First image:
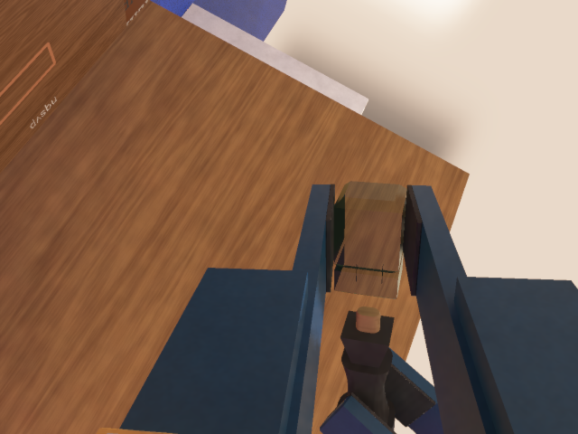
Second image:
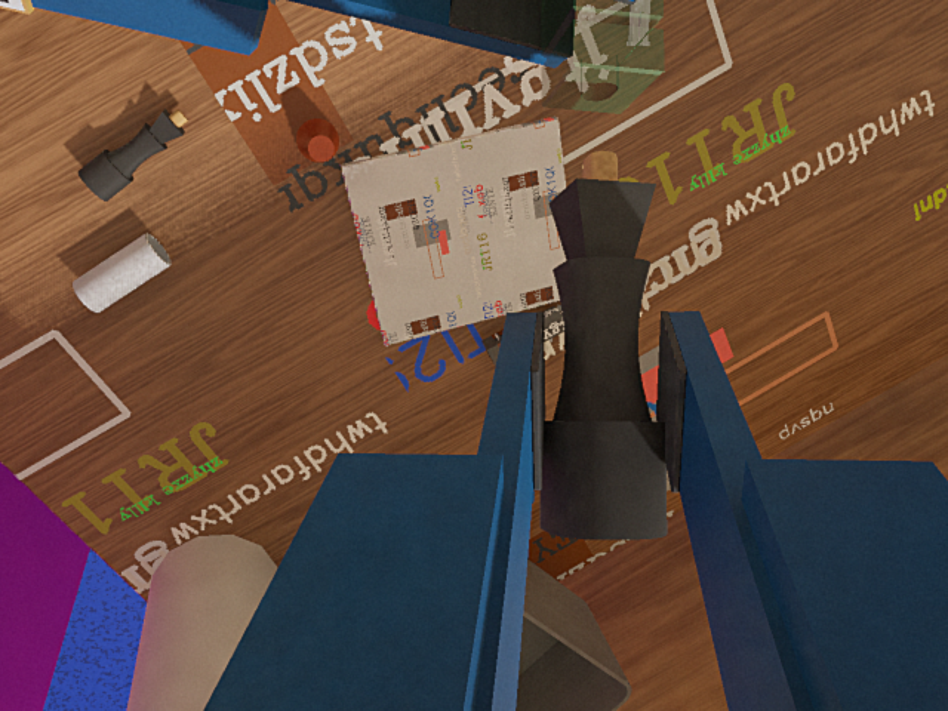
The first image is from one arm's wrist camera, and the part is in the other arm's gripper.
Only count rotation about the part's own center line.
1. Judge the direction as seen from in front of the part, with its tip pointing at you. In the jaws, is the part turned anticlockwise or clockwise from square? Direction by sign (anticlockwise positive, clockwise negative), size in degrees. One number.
18
